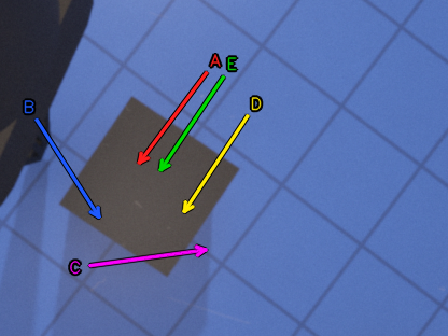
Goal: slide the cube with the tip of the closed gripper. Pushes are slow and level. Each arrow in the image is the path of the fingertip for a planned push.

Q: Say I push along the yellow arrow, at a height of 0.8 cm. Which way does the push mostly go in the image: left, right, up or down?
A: down

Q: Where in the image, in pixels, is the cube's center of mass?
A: (145, 191)

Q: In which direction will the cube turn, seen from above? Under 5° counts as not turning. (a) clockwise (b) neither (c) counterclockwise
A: a
